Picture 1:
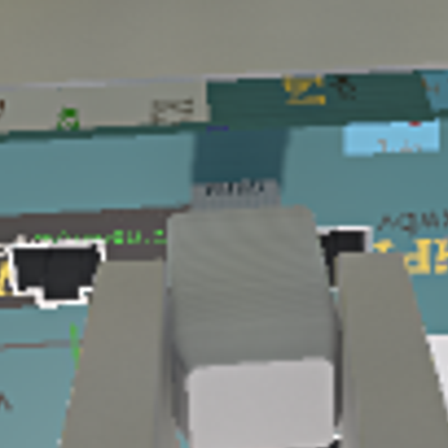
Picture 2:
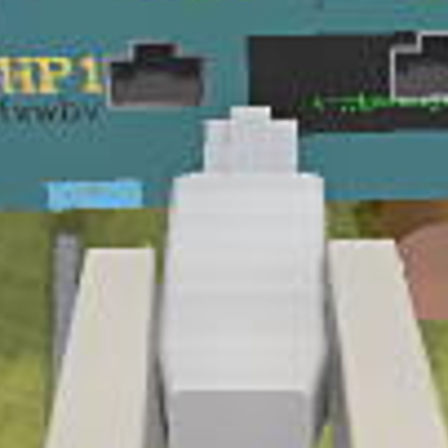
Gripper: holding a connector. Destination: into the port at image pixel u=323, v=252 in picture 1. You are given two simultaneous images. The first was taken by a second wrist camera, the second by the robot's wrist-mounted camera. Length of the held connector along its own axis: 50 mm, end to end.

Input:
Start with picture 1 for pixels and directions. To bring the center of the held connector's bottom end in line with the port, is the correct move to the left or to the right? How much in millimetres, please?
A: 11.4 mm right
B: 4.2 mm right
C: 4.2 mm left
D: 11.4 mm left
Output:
A

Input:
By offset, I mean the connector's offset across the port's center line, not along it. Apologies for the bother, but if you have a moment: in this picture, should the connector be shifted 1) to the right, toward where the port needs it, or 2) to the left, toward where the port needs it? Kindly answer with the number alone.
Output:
1

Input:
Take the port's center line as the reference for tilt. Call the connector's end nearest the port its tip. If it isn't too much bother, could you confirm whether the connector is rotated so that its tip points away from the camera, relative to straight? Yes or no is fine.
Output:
Yes

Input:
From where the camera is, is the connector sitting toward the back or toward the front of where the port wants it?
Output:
front

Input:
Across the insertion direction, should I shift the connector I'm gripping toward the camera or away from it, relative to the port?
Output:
I should shift it away from the camera.
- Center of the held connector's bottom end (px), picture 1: x=234, y=203
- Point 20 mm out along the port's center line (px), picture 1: x=337, y=335
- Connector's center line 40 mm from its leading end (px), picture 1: x=255, y=360
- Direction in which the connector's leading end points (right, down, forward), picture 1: [-0.10, -0.38, 0.92]
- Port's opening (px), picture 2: x=156, y=81
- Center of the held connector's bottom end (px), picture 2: x=252, y=139
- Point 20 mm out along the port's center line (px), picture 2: x=148, y=170
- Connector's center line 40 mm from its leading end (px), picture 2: x=243, y=361
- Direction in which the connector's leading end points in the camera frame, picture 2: [0.01, -0.58, 0.81]
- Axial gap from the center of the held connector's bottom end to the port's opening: 0.5 mm
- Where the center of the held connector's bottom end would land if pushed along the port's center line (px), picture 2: x=252, y=137
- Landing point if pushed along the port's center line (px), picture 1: x=234, y=201
